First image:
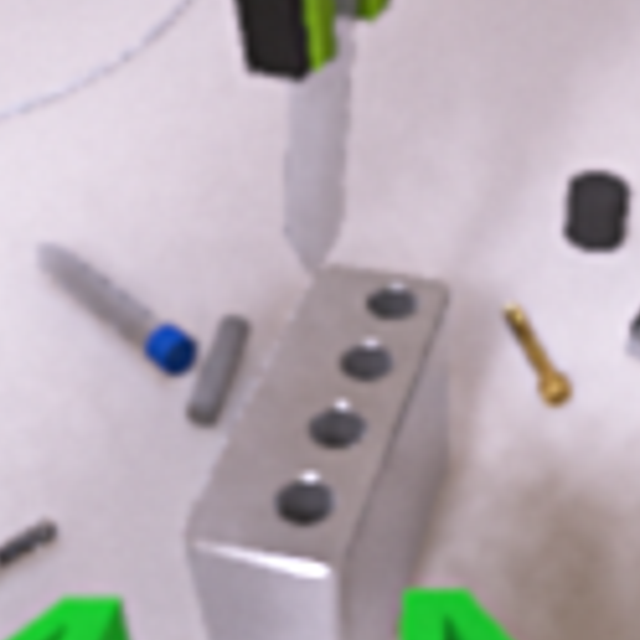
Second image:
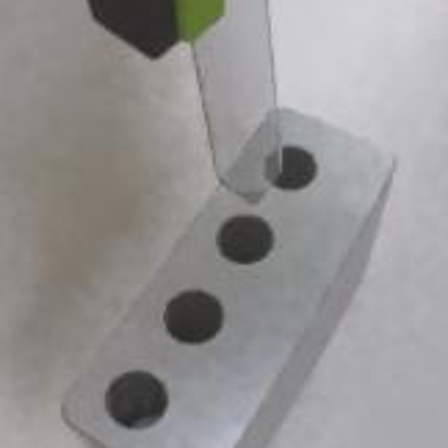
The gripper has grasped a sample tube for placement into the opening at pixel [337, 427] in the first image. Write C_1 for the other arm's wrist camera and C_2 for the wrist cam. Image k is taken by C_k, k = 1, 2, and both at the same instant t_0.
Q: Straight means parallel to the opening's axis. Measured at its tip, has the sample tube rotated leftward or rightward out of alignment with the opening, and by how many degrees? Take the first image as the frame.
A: Leftward, 5°
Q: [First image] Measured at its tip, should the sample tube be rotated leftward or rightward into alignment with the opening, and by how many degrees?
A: Rightward, 5°
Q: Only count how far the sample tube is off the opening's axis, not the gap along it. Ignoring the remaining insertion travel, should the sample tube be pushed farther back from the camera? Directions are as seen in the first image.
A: No.
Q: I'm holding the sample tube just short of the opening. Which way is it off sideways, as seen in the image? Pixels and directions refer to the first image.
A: Left.
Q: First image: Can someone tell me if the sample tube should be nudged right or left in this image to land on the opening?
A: It should be nudged right.
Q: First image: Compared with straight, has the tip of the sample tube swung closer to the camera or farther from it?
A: farther
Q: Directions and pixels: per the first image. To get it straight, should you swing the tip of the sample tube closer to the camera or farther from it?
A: closer
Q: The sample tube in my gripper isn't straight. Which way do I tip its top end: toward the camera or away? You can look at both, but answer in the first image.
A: Away from the camera.
